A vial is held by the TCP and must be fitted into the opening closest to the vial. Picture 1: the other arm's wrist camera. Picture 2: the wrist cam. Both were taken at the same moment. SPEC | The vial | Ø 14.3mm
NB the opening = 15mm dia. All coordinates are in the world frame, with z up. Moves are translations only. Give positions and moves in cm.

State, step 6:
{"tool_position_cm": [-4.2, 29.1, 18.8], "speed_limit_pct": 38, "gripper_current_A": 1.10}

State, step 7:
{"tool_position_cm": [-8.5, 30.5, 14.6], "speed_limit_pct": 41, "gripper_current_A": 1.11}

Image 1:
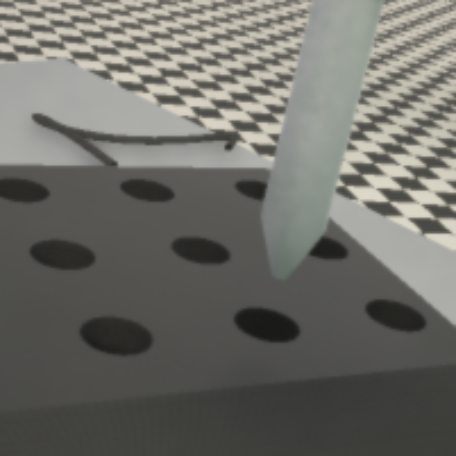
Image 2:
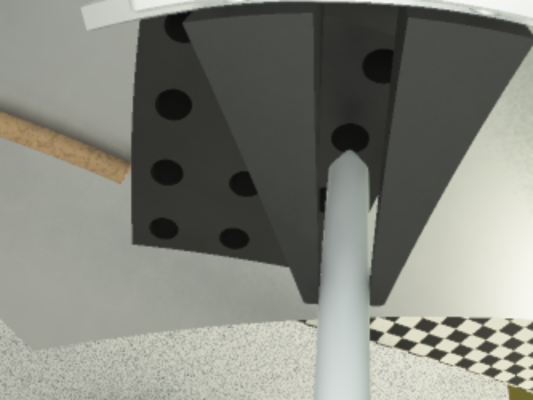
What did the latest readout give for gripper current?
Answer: 1.11 A

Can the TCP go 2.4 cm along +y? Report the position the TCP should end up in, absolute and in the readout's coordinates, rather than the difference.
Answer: [-8.5, 32.9, 14.6]

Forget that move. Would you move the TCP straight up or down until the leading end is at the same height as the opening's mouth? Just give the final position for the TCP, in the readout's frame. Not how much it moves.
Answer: [-8.5, 30.5, 13.4]

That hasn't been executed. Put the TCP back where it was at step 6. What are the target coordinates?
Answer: [-4.2, 29.1, 18.8]
